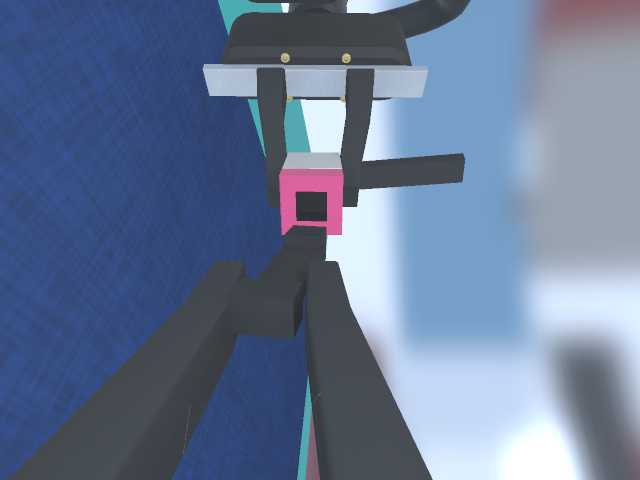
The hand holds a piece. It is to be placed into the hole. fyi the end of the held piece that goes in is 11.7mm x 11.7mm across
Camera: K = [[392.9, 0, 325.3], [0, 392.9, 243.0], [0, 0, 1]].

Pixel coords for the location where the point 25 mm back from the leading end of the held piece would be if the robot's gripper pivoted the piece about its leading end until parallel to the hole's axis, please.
(307, 276)

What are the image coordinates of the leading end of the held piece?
(310, 241)

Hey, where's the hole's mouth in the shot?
(311, 206)

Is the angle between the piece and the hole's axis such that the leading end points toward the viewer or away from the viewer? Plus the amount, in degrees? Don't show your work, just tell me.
7 degrees away

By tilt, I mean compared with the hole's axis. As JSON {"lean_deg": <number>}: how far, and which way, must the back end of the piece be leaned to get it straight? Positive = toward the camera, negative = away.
{"lean_deg": -7}

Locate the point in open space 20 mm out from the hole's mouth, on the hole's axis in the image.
(309, 225)

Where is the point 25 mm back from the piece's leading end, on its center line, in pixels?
(294, 265)

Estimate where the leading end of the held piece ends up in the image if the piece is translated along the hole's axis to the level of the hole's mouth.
(311, 222)

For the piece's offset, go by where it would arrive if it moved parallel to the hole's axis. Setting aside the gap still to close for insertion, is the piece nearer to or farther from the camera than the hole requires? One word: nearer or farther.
farther

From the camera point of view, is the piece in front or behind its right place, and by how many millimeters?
Behind, 6.7 mm

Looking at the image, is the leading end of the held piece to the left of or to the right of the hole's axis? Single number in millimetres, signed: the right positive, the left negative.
0.5

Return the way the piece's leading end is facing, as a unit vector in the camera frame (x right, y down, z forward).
[0.14, -0.28, 0.95]
